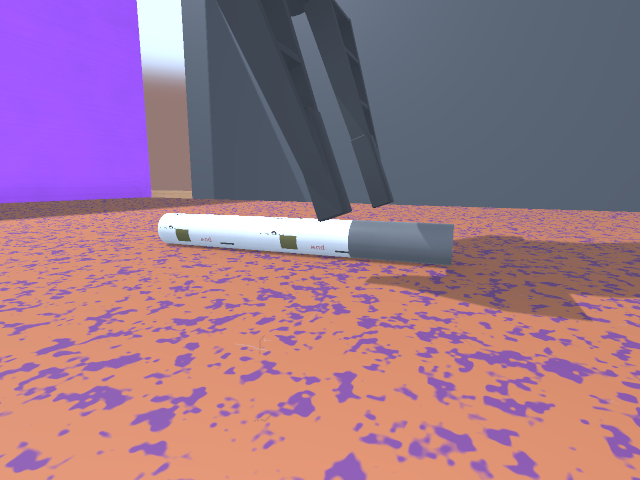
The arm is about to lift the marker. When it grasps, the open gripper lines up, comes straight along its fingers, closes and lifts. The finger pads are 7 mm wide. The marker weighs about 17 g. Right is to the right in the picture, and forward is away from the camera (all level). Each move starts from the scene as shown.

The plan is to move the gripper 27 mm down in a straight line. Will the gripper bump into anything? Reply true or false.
true

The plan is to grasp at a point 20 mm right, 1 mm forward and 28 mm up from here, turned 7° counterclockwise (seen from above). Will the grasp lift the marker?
No

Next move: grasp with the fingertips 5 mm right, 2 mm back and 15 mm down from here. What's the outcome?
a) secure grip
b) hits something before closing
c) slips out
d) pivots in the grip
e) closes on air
a

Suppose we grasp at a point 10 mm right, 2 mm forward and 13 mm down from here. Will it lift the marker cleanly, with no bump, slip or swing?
Yes

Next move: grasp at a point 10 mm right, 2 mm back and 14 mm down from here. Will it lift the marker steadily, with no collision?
Yes

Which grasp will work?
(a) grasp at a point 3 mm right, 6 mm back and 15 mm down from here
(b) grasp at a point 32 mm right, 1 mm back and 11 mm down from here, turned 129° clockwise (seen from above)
(a)

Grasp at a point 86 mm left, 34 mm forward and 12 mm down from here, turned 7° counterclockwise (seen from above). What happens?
It's held firmly, and lifts cleanly.

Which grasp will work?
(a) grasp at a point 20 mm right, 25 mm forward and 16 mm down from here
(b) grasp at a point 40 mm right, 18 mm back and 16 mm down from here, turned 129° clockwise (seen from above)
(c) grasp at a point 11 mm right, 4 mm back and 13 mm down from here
(c)

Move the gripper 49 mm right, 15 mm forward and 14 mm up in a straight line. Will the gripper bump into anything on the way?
No.

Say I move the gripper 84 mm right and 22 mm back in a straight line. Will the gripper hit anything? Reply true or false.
false
